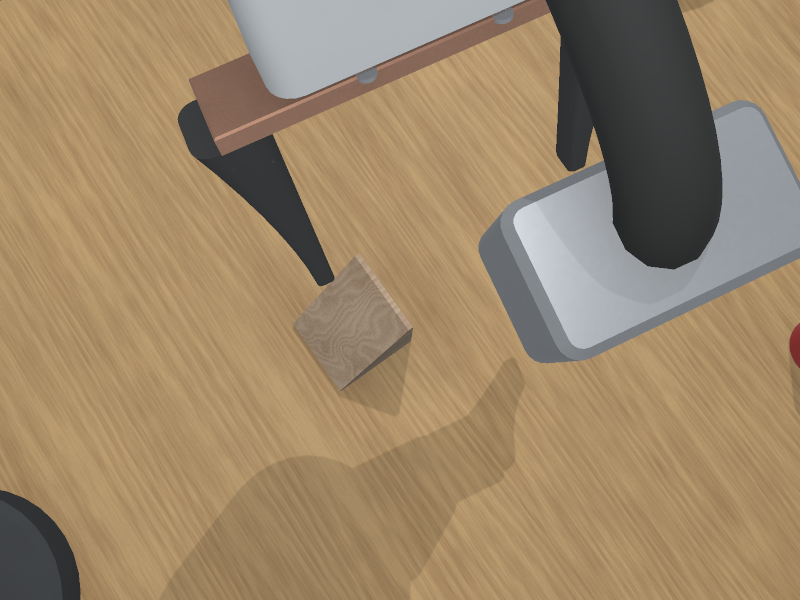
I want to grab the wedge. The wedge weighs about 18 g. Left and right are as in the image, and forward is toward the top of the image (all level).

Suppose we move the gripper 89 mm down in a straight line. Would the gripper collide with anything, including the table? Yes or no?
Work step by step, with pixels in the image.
Path of the gripper's tip: (447, 215) to (435, 273)
Height above the table: 86 mm to -3 mm
After 58 mm, a finger hits the wedge at (339, 293).
Answer: Yes
